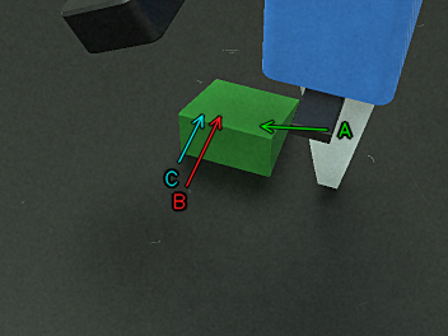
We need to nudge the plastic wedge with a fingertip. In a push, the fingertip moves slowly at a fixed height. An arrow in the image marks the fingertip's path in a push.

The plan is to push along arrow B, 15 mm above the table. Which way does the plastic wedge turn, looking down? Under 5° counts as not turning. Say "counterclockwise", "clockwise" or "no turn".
clockwise
